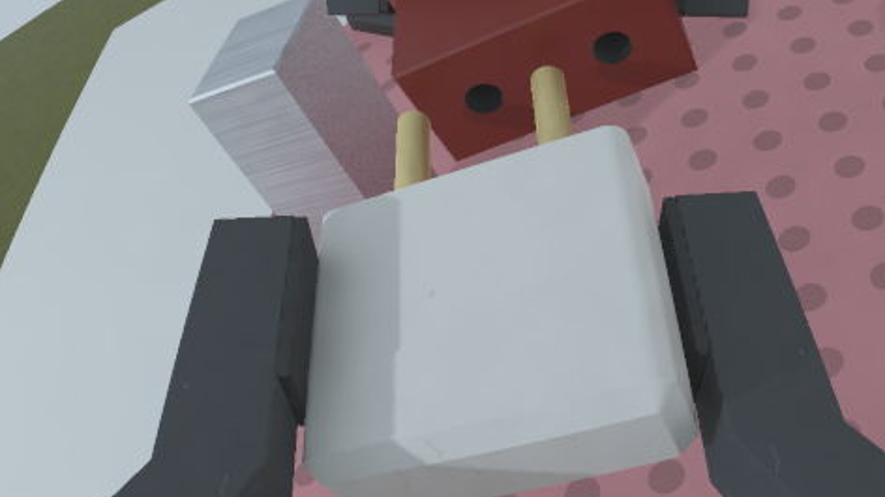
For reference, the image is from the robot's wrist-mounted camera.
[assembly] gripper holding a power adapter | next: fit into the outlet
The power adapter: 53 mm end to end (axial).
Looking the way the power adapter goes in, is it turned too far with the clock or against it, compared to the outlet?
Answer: With it
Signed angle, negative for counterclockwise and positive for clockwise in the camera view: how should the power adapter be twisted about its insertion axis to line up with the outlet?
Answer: -5°
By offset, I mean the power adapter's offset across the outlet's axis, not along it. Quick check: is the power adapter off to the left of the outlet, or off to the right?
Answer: It's off to the left.
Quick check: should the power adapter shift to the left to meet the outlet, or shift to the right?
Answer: It should shift to the right.
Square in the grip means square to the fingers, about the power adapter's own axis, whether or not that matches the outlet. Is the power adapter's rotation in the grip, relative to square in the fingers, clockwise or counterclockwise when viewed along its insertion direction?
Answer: Counterclockwise
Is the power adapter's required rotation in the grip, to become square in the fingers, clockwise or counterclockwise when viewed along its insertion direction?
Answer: Clockwise
